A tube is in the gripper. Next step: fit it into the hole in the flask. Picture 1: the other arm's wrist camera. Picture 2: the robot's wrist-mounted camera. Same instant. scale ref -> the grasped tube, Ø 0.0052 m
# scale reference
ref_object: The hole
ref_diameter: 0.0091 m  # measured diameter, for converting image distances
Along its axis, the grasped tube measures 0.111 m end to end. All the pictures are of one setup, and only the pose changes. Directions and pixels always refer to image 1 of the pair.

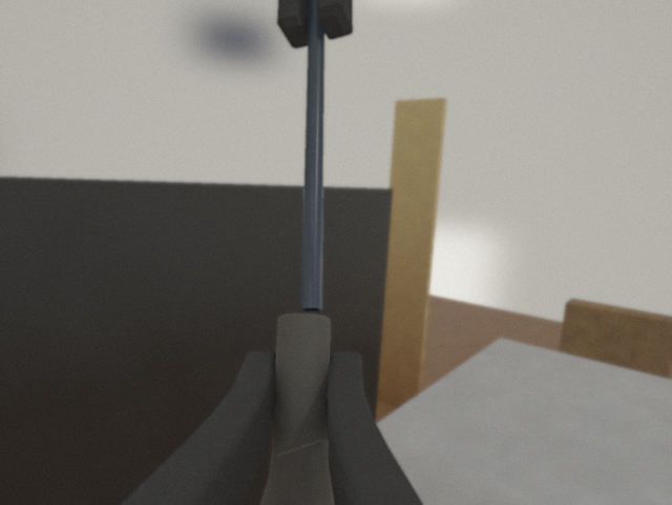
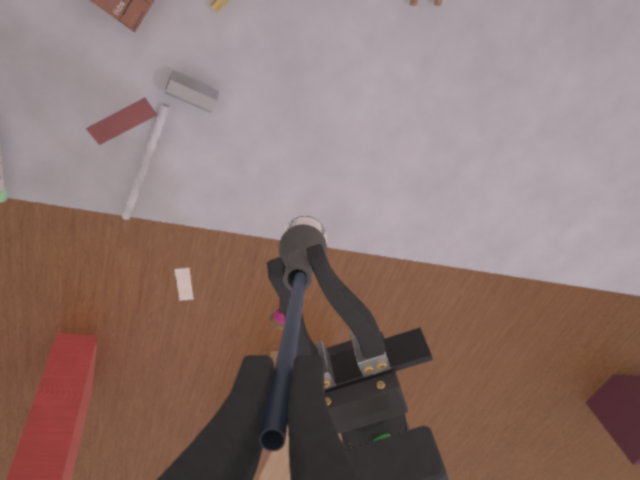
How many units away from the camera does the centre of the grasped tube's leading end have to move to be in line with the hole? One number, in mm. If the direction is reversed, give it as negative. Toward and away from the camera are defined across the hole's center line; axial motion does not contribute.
-0.4
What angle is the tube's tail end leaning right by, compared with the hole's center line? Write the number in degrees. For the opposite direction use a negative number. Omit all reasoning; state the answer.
0
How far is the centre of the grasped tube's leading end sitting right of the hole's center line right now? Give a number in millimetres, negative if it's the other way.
1.7
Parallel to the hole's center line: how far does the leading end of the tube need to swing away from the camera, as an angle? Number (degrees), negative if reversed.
0

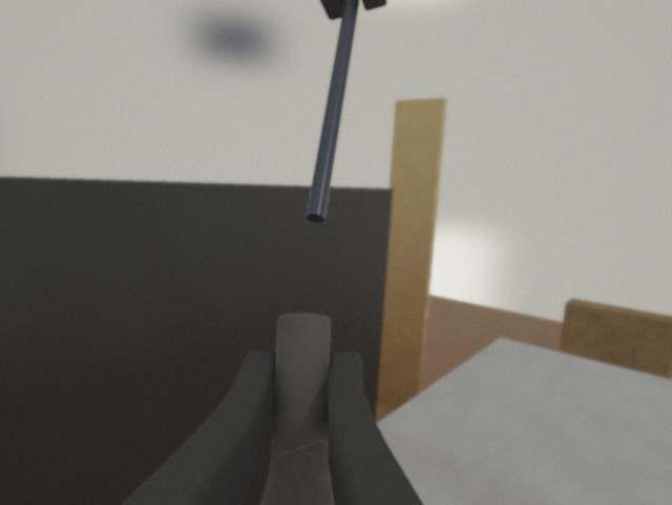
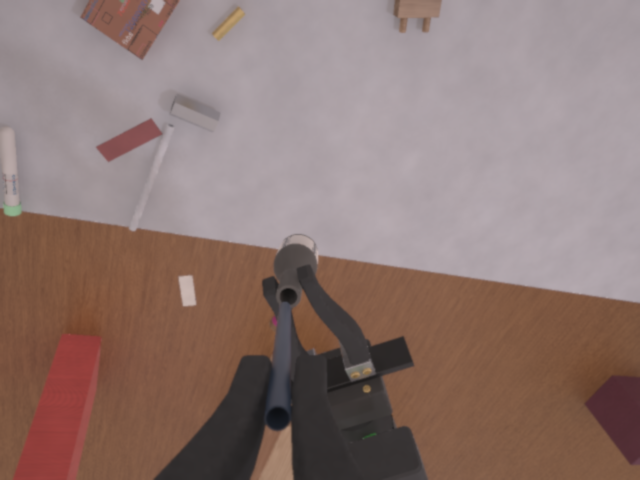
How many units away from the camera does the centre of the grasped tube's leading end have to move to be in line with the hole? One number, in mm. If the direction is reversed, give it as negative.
-3.8
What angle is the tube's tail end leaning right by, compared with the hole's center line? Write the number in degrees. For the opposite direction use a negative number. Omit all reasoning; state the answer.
7
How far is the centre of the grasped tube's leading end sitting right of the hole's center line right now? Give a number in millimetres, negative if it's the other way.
2.2
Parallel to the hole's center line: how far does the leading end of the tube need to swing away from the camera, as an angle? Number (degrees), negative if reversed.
7

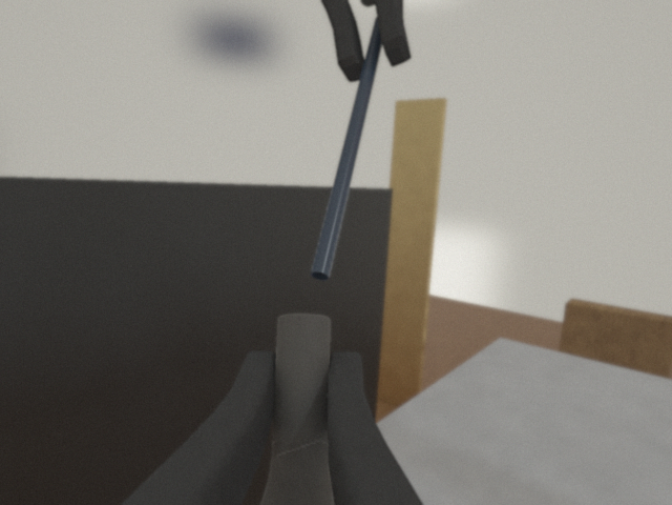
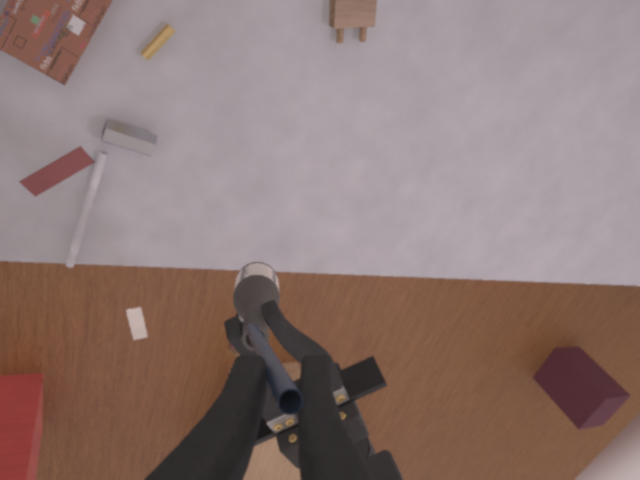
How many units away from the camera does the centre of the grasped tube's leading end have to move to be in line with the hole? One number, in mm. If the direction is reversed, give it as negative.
-9.7
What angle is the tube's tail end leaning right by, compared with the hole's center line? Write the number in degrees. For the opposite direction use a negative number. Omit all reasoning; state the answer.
11
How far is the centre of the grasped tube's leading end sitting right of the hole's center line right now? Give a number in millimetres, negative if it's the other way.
3.8
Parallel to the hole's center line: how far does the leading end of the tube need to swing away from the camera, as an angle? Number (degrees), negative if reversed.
11

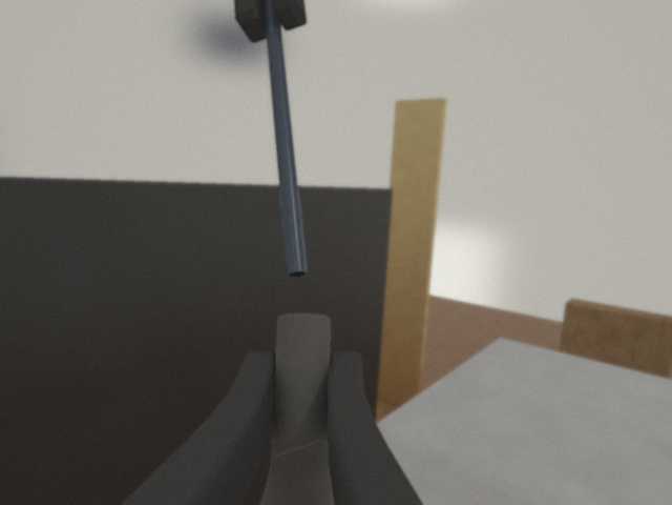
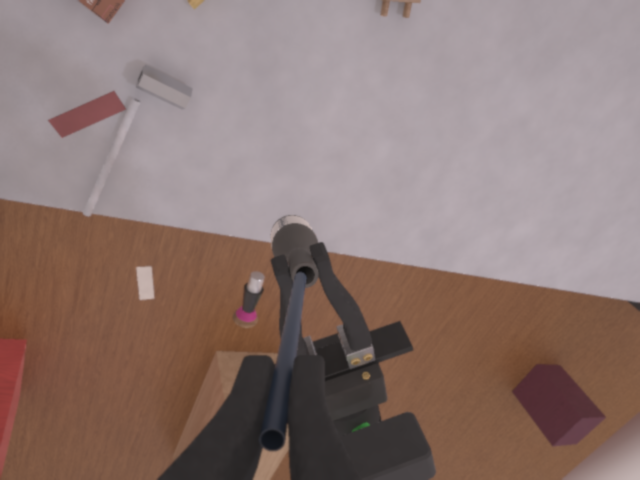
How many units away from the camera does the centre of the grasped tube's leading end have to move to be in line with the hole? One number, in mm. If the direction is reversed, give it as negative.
-3.3
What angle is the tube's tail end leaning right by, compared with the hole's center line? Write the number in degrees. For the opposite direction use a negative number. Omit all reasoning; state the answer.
-7
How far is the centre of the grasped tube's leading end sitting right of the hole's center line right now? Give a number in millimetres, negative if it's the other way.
-2.1
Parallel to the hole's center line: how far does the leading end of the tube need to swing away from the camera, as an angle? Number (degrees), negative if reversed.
3
